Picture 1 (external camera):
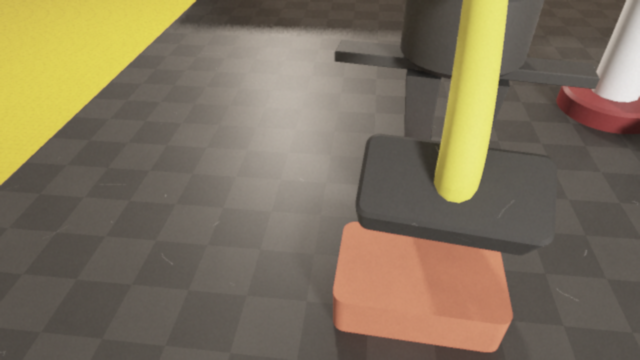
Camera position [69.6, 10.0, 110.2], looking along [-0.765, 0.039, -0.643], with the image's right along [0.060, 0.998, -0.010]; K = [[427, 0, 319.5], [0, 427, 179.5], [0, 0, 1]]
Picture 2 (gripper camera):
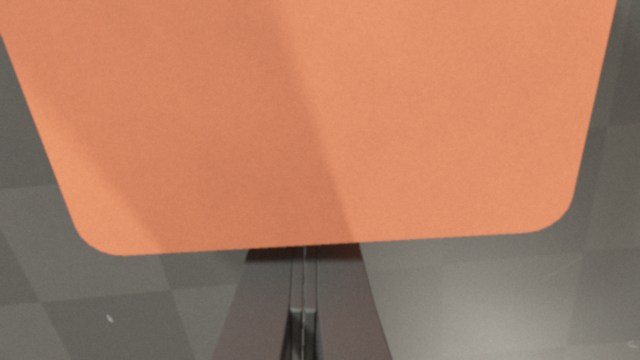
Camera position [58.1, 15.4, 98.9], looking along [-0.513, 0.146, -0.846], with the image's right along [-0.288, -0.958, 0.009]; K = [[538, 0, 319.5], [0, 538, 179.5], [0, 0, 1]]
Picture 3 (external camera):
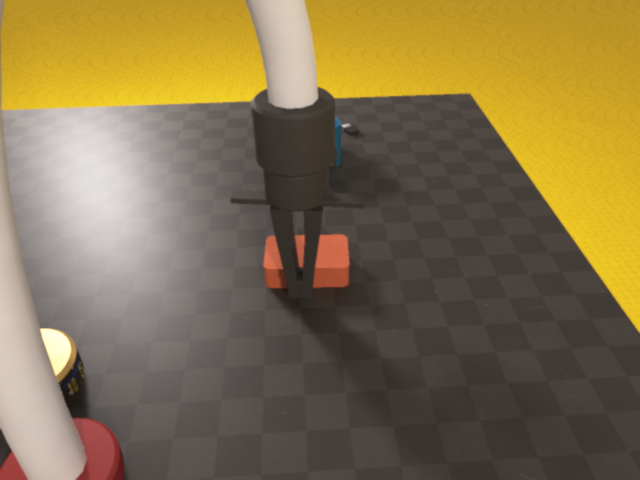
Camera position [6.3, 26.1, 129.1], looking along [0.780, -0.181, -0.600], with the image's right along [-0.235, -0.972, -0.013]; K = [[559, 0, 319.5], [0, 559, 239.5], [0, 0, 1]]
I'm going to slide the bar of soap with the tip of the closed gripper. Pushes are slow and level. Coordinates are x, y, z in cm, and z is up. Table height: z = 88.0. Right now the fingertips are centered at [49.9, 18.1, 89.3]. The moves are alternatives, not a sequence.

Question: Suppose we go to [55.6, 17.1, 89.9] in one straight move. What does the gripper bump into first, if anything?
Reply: The bar of soap

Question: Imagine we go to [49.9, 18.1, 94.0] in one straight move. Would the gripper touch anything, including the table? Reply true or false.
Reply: false

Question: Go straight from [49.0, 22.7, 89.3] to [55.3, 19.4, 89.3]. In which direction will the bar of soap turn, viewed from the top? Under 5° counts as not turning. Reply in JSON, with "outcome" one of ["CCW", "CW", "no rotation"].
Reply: {"outcome": "CW"}

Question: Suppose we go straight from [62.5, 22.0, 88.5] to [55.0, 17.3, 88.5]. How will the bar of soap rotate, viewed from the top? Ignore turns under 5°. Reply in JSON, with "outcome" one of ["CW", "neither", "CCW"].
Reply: {"outcome": "CCW"}

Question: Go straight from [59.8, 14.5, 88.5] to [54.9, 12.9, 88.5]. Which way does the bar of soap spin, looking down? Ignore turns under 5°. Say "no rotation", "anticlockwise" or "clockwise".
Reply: clockwise

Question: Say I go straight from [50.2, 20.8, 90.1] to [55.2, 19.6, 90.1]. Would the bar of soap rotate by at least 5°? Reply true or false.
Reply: true

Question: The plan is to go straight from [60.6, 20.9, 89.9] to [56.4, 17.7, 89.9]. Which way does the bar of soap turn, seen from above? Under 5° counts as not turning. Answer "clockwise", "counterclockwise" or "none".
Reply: counterclockwise

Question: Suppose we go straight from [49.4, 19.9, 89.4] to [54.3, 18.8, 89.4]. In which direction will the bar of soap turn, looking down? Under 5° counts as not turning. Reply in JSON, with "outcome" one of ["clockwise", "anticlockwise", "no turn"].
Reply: {"outcome": "clockwise"}

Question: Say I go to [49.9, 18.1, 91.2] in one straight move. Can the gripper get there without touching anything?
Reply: Yes.

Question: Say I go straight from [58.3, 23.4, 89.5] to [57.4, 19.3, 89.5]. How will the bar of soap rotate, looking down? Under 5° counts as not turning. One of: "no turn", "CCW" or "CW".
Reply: CW

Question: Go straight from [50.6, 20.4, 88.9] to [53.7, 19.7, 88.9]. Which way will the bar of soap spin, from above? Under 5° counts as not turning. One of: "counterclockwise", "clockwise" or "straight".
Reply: clockwise

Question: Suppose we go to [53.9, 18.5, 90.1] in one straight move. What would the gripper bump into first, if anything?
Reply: The bar of soap

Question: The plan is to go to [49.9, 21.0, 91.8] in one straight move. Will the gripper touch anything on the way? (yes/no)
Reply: no
